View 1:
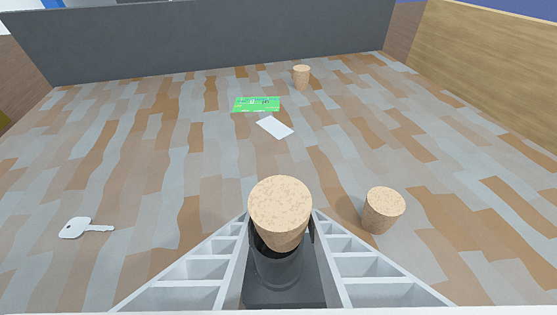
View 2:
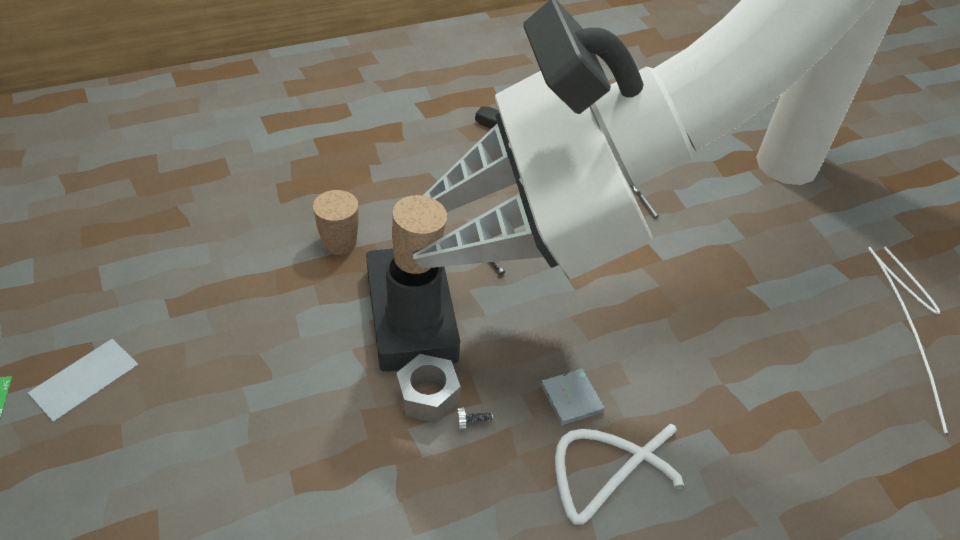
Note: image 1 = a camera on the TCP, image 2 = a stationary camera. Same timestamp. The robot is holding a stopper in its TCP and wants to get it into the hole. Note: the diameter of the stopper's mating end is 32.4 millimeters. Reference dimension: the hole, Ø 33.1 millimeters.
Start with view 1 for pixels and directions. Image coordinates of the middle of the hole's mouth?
(276, 234)
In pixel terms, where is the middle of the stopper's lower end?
(282, 232)
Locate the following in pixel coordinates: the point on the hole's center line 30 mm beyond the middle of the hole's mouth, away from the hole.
(275, 210)
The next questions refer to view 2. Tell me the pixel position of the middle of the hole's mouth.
(413, 268)
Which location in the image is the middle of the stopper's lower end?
(414, 258)
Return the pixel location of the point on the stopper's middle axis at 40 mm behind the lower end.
(419, 215)
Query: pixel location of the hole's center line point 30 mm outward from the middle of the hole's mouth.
(413, 236)
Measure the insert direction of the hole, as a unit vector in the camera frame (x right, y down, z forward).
[-0.05, 0.67, 0.74]
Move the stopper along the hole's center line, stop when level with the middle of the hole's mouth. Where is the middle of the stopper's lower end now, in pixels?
(414, 263)
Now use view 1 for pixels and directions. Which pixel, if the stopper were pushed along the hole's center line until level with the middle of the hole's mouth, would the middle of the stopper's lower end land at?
(282, 235)
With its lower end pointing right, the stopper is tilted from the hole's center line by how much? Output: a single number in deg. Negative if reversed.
1
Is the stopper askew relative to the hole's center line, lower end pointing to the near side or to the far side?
Far side
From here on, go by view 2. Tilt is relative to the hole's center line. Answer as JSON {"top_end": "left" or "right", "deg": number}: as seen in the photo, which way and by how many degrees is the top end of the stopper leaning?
{"top_end": "right", "deg": 6}
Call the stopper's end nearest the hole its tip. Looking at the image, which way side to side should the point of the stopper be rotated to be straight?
Right
